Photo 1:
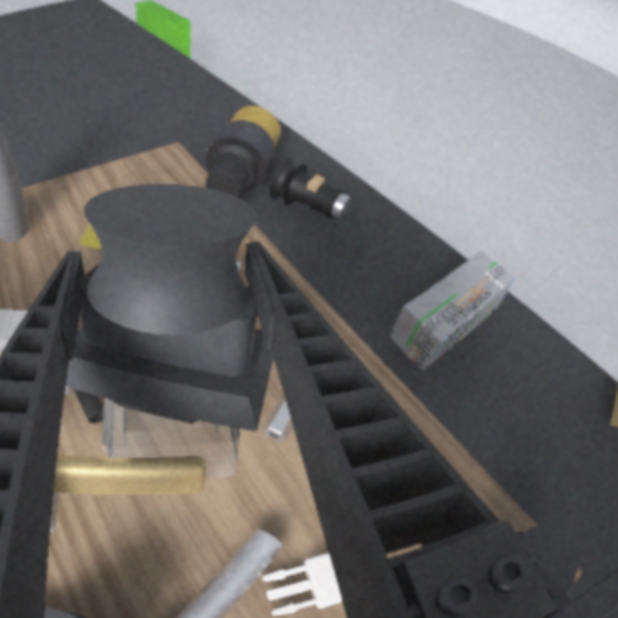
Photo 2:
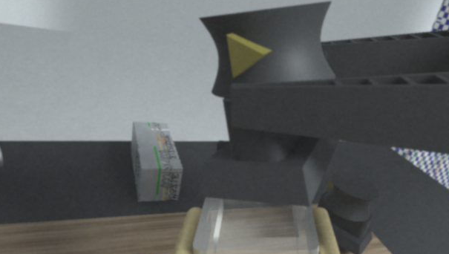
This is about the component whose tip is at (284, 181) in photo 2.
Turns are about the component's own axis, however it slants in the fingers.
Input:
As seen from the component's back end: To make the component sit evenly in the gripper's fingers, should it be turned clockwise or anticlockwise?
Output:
Anticlockwise
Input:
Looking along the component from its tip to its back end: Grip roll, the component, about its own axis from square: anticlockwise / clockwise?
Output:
Anticlockwise
